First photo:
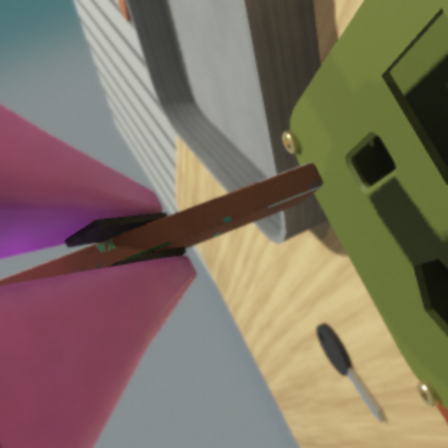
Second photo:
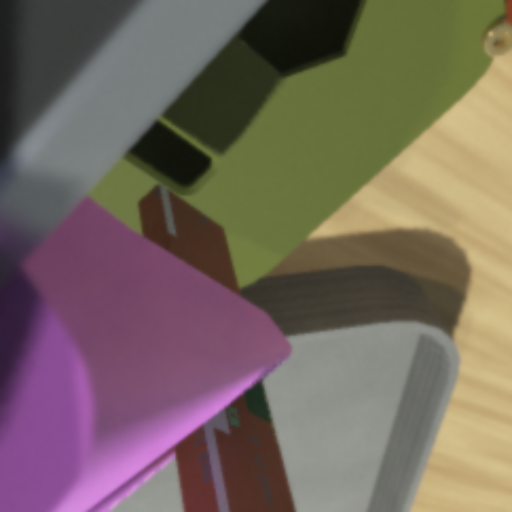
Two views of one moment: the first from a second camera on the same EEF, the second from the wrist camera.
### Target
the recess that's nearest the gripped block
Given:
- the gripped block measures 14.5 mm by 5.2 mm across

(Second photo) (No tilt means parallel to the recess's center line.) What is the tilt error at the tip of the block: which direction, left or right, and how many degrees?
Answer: Right, 5°

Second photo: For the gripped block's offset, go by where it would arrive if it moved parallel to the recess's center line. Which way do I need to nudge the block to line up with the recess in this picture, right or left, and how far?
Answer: Right, 1 mm

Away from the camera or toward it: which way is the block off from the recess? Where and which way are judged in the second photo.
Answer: away
